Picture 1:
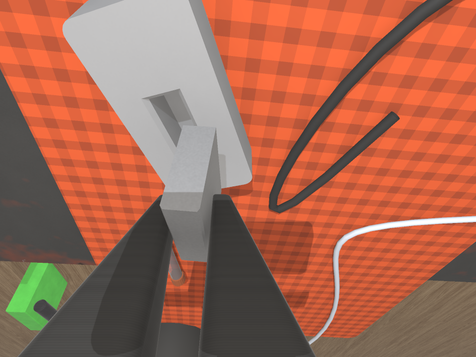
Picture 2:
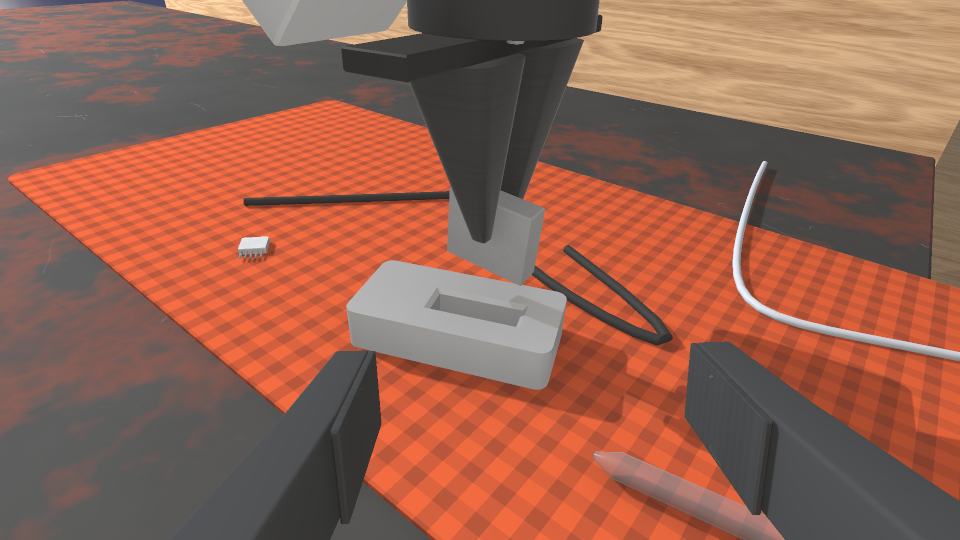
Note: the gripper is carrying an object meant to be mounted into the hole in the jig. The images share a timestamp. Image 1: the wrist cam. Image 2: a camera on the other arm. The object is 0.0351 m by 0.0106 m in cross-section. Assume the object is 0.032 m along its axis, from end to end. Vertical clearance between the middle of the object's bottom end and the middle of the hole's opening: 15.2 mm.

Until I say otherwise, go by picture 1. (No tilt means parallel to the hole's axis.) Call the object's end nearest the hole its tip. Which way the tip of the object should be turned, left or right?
It should be turned to the left.
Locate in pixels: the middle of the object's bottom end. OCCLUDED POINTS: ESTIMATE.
(204, 160)
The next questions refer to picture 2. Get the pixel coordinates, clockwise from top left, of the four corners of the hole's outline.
(439, 290), (523, 307), (516, 323), (429, 305)
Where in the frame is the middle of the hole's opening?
(476, 306)
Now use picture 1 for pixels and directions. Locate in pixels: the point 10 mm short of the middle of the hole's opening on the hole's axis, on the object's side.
(178, 152)
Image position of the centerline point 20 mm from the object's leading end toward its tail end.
(195, 207)
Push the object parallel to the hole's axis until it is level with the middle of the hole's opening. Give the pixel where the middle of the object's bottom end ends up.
(208, 134)
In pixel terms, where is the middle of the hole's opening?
(182, 136)
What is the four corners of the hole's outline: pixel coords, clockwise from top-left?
(147, 101), (177, 94), (211, 164), (186, 169)
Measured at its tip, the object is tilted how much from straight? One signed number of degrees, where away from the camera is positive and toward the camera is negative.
-7°
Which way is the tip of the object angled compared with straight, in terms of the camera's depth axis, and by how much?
Toward the camera, 7°
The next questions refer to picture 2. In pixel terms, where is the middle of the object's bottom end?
(489, 262)
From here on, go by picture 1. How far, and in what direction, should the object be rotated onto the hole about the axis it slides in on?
16 degrees counterclockwise
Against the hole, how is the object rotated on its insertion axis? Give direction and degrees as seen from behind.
Clockwise 16°
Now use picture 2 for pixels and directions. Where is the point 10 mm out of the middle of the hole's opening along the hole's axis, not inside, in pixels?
(477, 286)
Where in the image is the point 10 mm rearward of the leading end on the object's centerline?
(491, 243)
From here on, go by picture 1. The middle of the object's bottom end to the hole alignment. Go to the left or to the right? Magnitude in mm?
10 mm left
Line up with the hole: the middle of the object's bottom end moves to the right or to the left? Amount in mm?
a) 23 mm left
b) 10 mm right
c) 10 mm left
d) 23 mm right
c
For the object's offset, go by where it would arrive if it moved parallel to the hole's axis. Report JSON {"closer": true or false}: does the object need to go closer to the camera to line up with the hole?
{"closer": false}
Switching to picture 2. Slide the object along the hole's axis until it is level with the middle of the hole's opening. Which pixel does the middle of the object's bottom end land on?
(488, 293)
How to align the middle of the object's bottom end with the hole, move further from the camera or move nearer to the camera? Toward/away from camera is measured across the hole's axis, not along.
nearer
